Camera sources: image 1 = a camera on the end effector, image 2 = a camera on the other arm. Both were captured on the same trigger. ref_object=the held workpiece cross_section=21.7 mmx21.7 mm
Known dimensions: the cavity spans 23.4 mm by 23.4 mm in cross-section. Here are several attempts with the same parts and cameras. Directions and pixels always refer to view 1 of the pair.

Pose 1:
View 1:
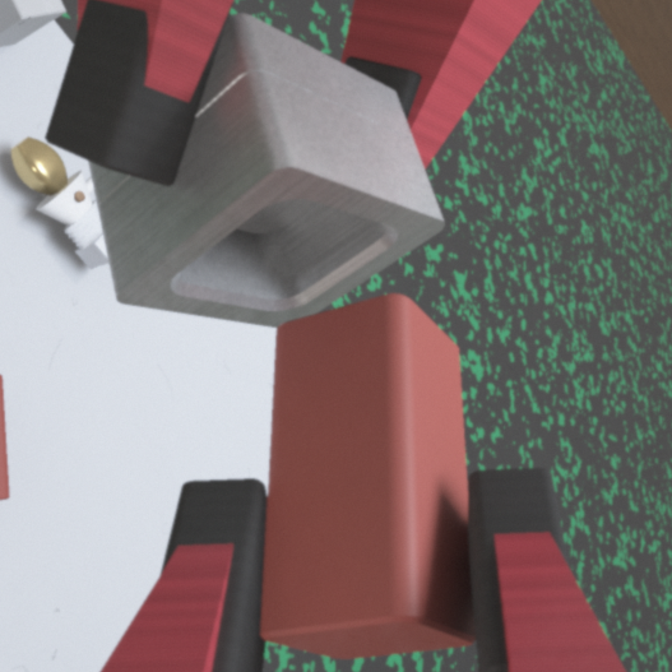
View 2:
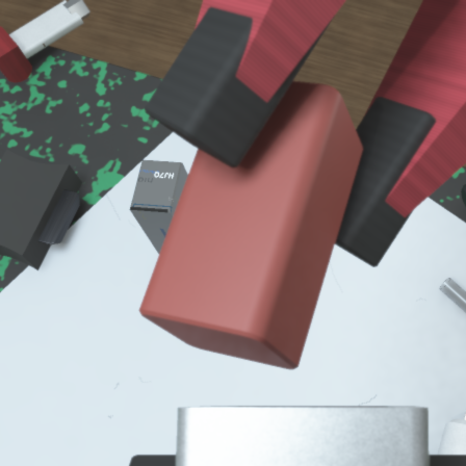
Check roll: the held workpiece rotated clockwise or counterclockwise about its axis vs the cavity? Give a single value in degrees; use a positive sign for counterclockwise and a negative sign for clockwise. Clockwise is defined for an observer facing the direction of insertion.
-14.0
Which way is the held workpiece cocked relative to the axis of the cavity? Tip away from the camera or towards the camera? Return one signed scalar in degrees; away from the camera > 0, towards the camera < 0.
+7.5
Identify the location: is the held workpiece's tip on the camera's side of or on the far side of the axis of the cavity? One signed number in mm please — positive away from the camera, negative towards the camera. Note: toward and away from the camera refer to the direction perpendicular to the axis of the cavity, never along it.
+12.1
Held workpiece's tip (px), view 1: x=369, y=337

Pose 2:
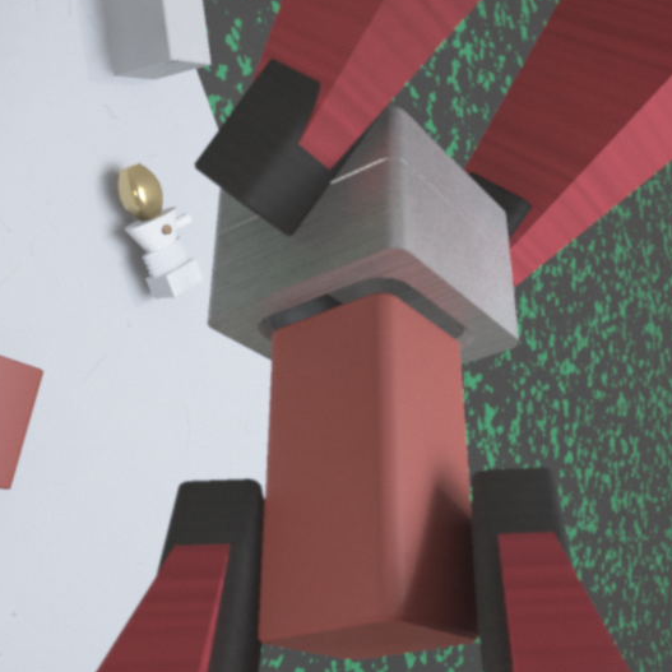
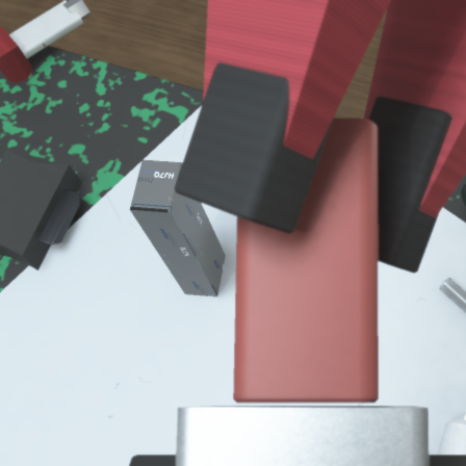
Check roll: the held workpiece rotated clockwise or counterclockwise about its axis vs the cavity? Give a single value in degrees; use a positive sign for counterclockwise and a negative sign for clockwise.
0.0
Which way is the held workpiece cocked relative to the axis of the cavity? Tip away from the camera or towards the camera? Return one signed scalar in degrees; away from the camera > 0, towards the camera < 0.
+0.1
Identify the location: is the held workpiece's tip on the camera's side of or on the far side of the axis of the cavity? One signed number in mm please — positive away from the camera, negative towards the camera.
+0.2
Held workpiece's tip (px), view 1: x=367, y=338

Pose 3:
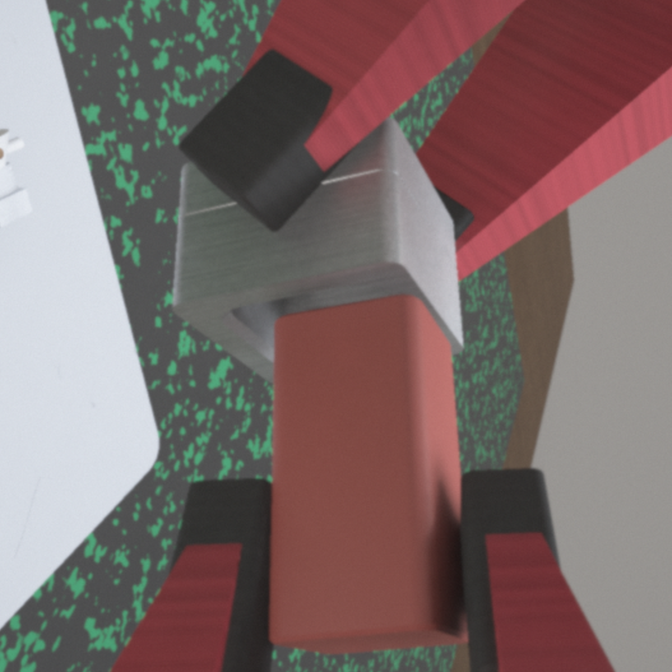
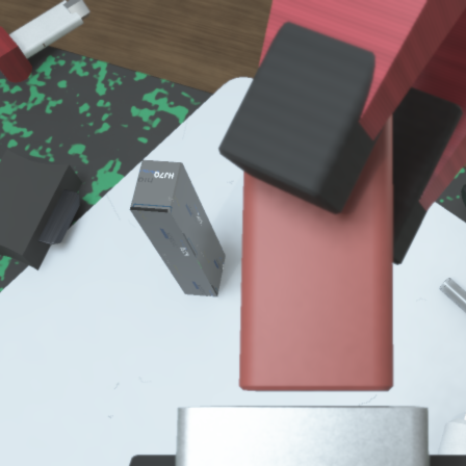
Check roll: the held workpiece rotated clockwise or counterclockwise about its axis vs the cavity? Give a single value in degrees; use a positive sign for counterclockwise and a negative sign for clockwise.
-1.7
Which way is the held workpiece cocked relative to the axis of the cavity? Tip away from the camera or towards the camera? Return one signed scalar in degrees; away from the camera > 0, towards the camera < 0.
0.0
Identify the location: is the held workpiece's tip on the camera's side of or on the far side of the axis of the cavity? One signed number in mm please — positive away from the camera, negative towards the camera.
-4.4
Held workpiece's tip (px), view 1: x=365, y=332

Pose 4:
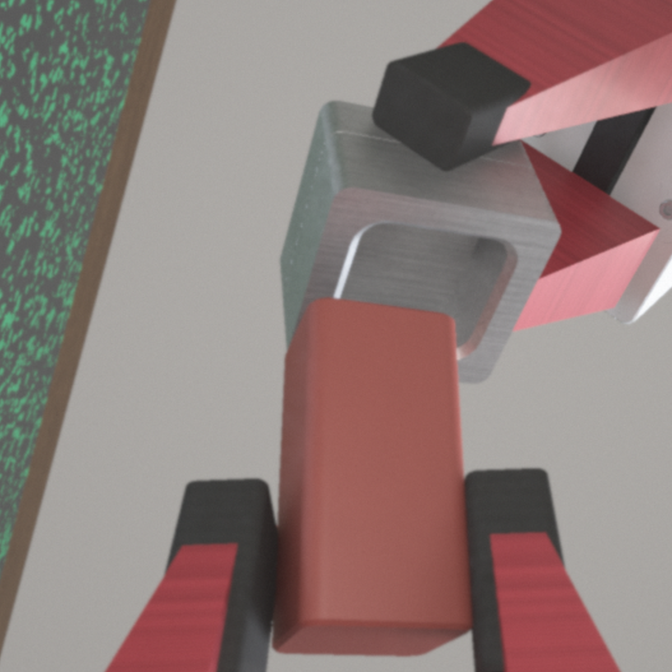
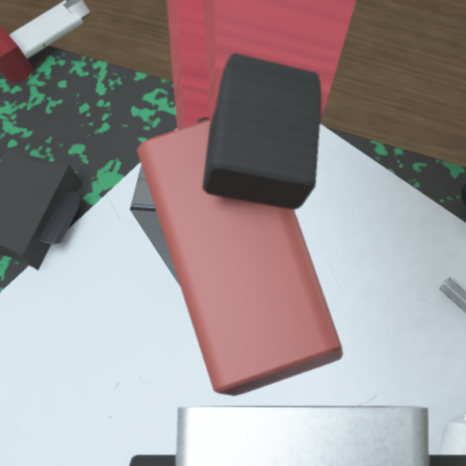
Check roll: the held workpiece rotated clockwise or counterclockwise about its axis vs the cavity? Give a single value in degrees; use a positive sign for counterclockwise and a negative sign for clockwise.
+0.6
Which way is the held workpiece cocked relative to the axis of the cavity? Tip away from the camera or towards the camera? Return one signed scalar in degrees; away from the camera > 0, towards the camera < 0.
-17.2
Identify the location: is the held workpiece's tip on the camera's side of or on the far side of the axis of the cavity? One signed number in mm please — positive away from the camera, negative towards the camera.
+1.3
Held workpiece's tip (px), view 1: x=367, y=337

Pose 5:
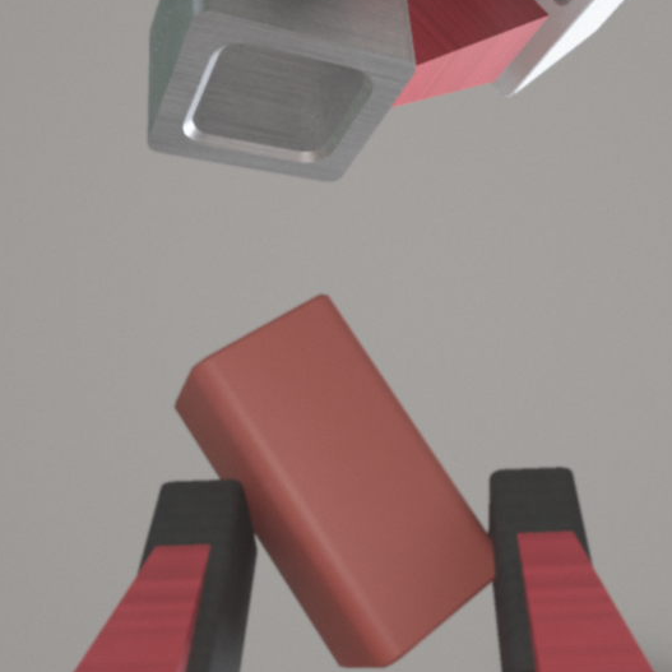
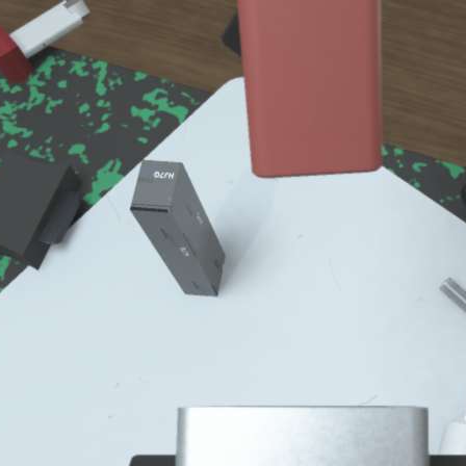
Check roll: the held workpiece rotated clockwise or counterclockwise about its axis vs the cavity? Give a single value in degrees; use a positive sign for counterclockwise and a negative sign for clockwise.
+7.8
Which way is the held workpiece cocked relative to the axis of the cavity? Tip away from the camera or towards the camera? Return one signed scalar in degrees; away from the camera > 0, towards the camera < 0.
-13.1
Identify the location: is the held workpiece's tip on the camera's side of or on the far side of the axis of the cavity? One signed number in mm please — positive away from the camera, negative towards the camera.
-1.9
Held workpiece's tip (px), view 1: x=247, y=349
